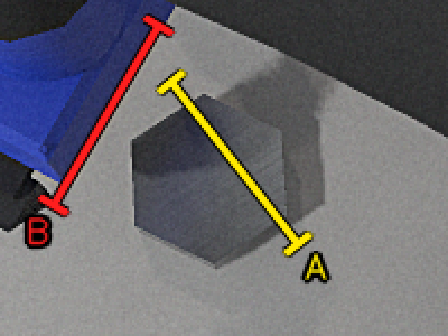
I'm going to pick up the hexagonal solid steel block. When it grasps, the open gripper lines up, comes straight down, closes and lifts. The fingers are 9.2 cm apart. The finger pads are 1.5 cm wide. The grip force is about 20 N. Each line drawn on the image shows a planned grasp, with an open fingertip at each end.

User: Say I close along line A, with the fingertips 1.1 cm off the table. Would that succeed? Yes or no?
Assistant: Yes
